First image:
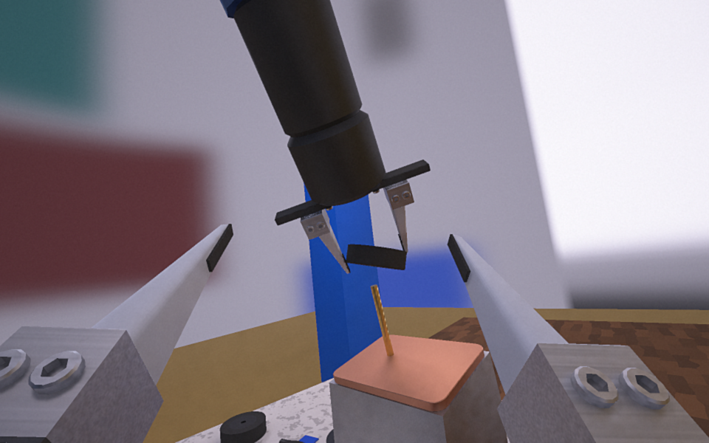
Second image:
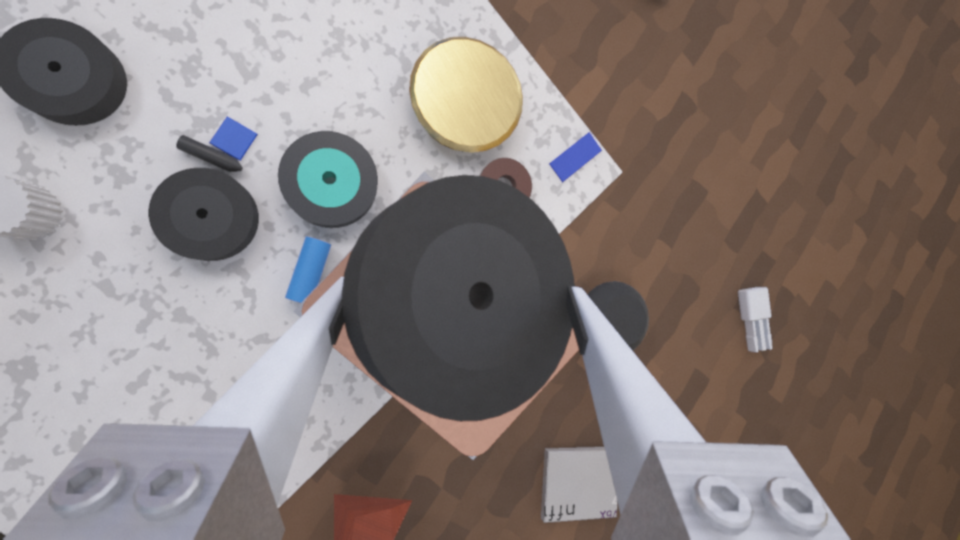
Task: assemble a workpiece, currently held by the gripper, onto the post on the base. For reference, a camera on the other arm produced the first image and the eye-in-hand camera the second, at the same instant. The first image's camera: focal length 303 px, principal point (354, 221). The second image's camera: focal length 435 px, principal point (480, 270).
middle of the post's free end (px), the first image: (373, 285)
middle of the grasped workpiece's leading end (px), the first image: (375, 266)
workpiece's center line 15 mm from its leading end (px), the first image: (377, 248)
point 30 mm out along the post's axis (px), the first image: (365, 249)
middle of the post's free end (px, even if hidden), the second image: (428, 319)
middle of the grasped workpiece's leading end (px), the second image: (450, 296)
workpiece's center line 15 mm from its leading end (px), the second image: (481, 295)
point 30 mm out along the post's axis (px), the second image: (431, 351)
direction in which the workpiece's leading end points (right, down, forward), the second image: [-0.48, 0.06, 0.87]
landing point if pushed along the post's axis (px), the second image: (446, 288)
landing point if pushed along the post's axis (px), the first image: (378, 282)
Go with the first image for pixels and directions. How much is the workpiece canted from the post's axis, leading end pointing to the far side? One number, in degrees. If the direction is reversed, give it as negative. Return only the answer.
-10
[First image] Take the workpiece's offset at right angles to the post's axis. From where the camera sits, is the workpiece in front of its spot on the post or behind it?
behind
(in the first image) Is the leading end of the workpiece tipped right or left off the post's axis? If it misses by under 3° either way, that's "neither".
left
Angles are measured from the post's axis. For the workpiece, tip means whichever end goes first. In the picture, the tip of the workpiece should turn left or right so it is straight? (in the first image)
right
